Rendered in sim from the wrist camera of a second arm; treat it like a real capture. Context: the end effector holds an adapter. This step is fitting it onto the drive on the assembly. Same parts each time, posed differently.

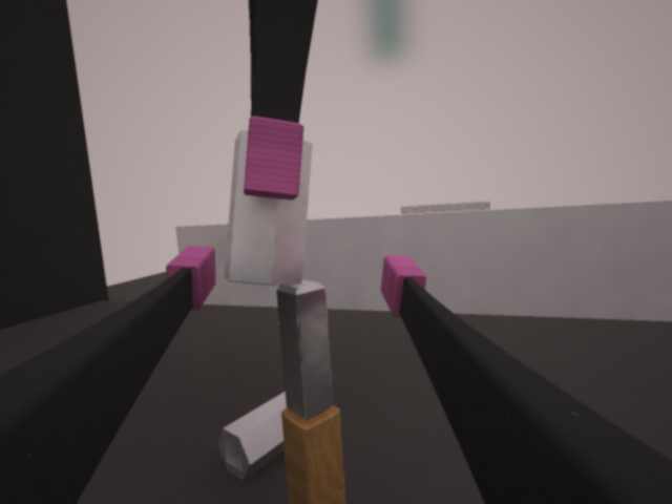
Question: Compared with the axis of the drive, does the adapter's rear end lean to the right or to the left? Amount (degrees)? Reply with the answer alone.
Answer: 9° right
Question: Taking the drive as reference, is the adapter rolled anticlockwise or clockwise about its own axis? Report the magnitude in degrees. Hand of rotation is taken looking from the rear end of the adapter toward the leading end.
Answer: 18° clockwise
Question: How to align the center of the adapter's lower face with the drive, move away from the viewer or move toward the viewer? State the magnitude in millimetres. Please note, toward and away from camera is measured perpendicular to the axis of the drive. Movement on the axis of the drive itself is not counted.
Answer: 4.7 mm away
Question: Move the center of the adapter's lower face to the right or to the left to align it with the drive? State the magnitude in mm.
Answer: 12.5 mm right
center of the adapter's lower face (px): [262, 281]
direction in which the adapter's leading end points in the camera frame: [-0.08, 1.00, -0.01]

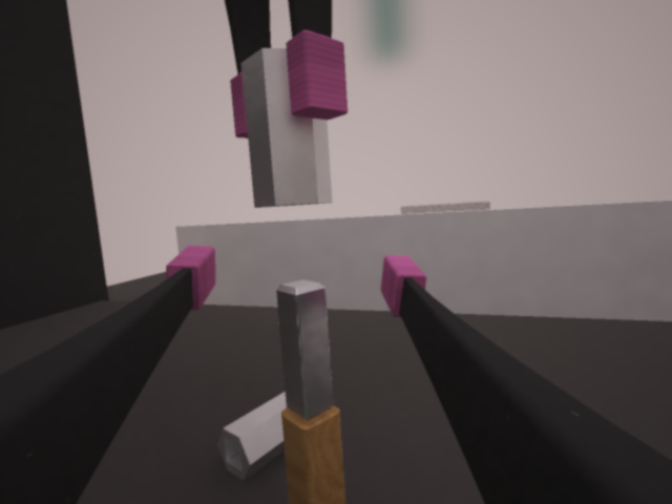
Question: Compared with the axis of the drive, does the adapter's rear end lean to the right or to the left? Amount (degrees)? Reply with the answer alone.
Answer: 0°
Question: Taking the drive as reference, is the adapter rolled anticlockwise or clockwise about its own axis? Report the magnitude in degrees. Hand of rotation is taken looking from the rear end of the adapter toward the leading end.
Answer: 0°
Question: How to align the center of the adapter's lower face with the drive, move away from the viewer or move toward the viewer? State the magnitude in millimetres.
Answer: 0.0 mm
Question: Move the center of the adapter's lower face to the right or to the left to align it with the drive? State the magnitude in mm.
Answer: 0.0 mm
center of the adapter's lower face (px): [294, 205]
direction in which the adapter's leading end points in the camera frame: [0.07, 0.99, 0.12]

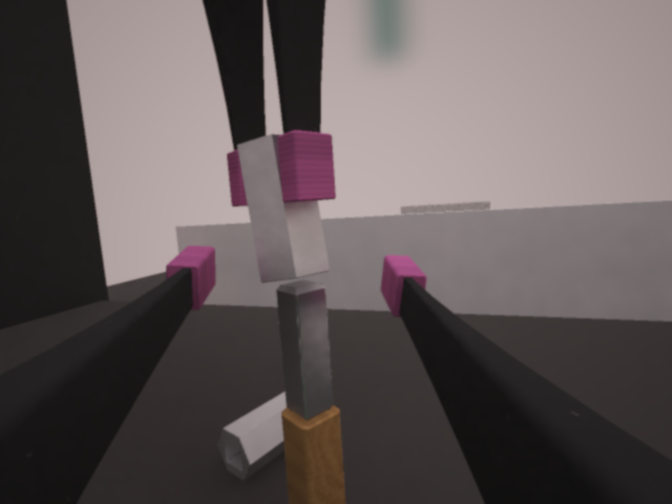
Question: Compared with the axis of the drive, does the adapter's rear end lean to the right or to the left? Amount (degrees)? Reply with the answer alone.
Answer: 5° left
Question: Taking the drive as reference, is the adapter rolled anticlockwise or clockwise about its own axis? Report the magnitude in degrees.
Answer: 27° anticlockwise
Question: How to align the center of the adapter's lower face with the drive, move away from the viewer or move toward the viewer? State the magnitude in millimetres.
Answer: 1.1 mm toward
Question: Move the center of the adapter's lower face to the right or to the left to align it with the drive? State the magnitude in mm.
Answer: 1.4 mm right
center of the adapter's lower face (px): [295, 276]
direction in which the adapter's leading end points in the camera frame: [0.17, 0.99, 0.01]

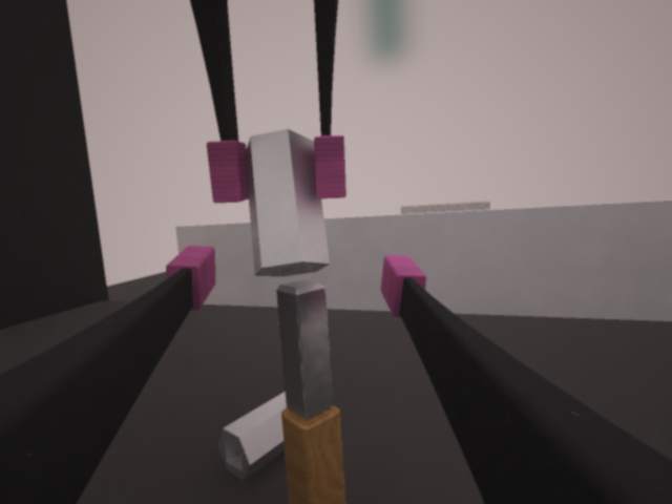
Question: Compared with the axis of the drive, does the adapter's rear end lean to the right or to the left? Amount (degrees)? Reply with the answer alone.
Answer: 2° left
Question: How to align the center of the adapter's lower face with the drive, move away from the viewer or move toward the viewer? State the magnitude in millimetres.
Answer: 1.2 mm away
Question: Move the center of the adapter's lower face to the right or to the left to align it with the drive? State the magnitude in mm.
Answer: 2.5 mm right
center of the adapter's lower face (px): [291, 270]
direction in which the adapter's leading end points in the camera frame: [0.13, 0.97, -0.21]

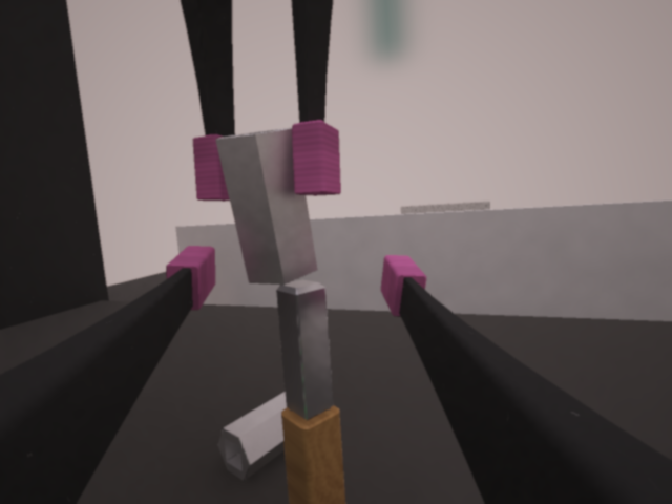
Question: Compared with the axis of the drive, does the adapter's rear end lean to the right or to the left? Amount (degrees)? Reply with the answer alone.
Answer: 5° left
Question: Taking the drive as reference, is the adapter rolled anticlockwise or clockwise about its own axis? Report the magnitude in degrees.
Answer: 28° anticlockwise
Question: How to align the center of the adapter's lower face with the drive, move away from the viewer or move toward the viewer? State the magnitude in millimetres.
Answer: 1.5 mm toward
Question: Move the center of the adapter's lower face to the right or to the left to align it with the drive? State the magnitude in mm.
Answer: 5.6 mm right
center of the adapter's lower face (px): [282, 269]
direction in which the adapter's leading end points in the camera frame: [0.13, 0.93, 0.34]

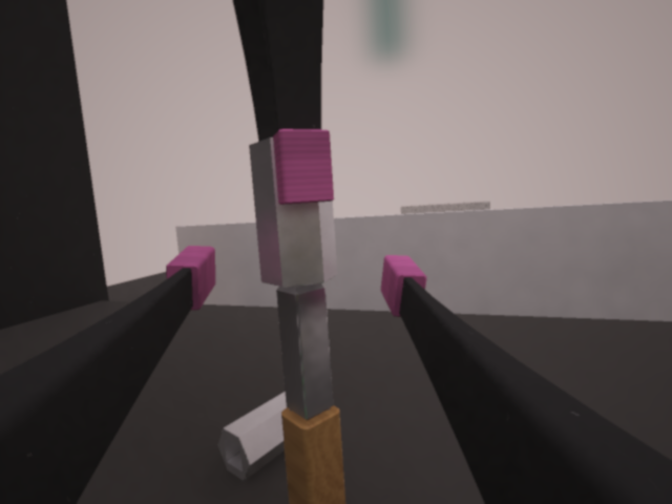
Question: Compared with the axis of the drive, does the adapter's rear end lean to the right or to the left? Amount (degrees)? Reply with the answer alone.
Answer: 0°
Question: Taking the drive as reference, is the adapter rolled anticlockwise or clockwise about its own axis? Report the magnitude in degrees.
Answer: 0°
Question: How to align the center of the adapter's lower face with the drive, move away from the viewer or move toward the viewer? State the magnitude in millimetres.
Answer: 0.1 mm toward
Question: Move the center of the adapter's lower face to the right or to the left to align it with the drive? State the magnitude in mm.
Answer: 0.1 mm left
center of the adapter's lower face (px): [300, 278]
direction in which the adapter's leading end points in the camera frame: [0.07, 0.99, 0.12]

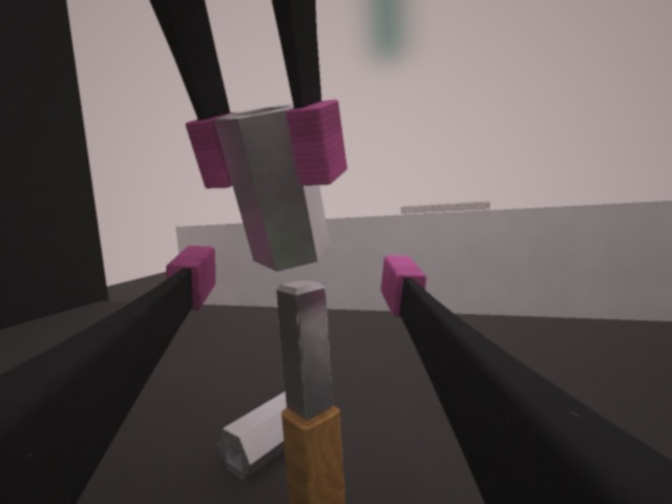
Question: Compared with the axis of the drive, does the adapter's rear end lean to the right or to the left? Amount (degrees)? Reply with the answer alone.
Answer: 7° left
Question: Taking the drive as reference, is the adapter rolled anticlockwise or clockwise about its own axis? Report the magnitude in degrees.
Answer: 1° anticlockwise
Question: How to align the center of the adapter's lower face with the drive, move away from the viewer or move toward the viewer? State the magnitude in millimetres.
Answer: 1.2 mm away
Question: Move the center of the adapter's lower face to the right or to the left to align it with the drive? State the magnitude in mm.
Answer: 1.8 mm right
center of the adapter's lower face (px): [292, 252]
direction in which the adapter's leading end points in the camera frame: [0.15, 0.89, 0.44]

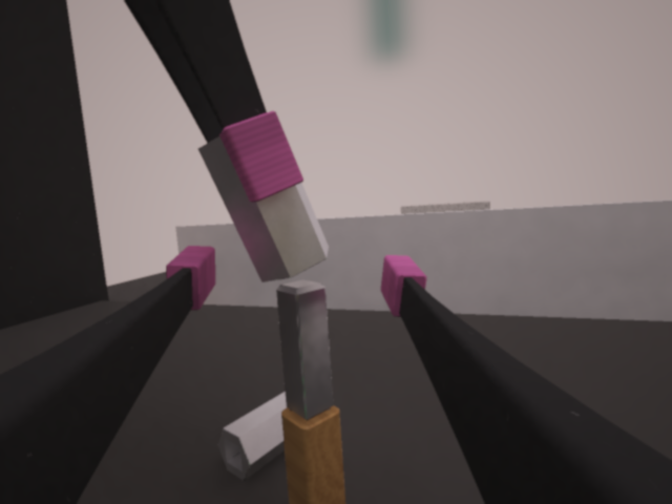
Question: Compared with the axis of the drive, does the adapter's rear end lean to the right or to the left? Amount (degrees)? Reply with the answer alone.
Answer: 19° left
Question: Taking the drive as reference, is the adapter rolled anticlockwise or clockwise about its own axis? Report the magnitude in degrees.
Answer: 15° anticlockwise
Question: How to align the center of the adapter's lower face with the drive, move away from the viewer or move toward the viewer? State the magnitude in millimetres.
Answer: 1.4 mm away
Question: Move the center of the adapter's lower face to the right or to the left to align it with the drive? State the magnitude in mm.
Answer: 0.7 mm right
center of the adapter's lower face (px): [296, 264]
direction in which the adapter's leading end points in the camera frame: [0.37, 0.89, 0.25]
